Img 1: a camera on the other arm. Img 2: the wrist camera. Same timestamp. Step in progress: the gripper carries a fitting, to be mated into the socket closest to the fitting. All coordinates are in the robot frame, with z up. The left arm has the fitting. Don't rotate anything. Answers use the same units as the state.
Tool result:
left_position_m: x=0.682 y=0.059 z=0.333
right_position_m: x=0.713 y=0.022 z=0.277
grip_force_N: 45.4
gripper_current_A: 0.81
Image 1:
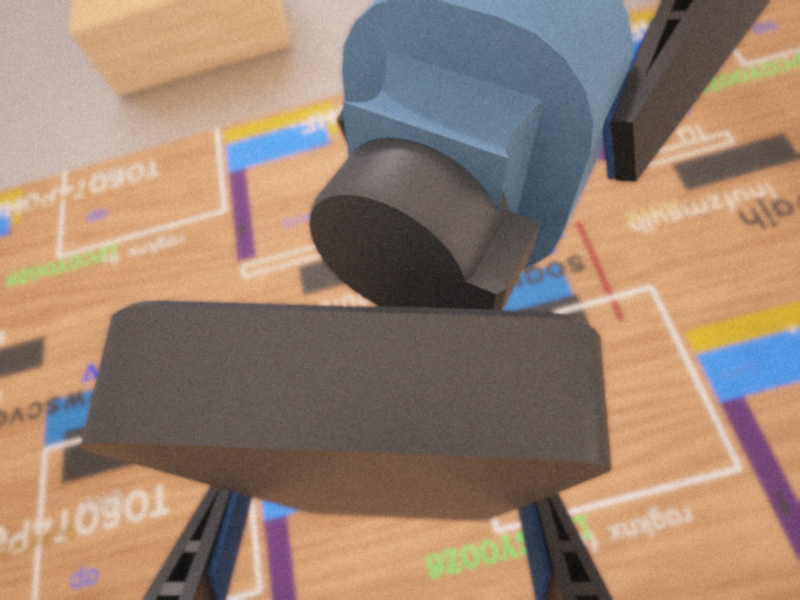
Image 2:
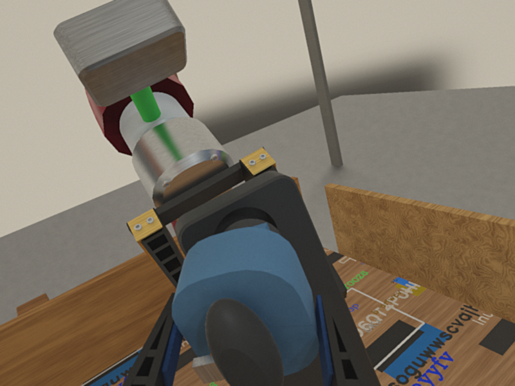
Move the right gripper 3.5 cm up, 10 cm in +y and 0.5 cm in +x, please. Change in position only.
x=0.005 y=0.100 z=0.035

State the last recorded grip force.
45.4 N
